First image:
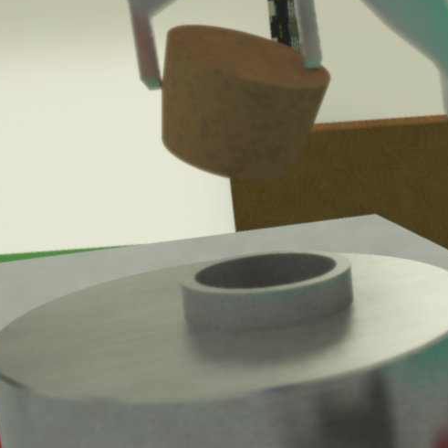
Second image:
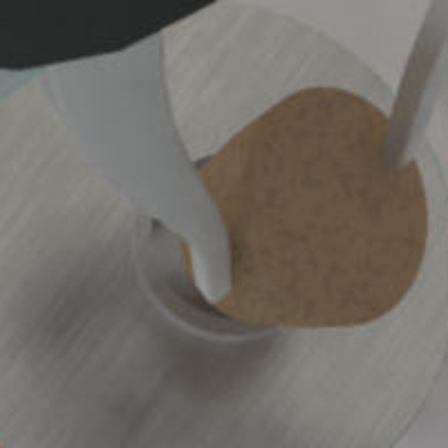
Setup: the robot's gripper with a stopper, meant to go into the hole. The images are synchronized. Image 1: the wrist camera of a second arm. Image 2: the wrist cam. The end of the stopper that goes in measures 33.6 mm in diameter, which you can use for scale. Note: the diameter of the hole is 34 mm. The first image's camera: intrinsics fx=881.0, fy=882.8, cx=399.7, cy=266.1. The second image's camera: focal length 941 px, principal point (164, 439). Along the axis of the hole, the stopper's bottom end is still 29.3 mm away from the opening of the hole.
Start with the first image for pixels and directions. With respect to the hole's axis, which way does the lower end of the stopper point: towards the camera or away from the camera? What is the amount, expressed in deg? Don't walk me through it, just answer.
17° away

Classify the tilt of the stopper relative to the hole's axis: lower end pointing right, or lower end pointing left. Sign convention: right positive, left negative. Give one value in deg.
-18

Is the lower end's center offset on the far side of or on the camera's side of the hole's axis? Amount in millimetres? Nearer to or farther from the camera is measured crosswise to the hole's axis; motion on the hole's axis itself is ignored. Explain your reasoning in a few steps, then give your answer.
The first image: lower end at (227, 151), hole at (266, 269)
The second image: lower end at (253, 236), hole at (234, 235)
Let g be the gap along the axis, d the offset away from the first image's camera, and s the offset to the right in the first image
s ≈ -5.8 mm
In the first image it looks 27.3 mm out along the axis: 0.97 g + 0.23 d = 27.3
In the second image it looks 2.8 mm across the axis (right is positive): -0.94 d + 0.35 s = 2.8
Solving: g = 29.4 mm, d = -5.1 mm
So: 5.1 mm to the camera's side
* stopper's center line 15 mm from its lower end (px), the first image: (242, 89)
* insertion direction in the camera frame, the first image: [0.07, 0.97, 0.24]
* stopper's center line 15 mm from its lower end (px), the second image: (307, 218)
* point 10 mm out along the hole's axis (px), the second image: (242, 222)
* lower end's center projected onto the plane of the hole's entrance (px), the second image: (227, 272)
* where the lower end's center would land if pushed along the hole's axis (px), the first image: (242, 277)
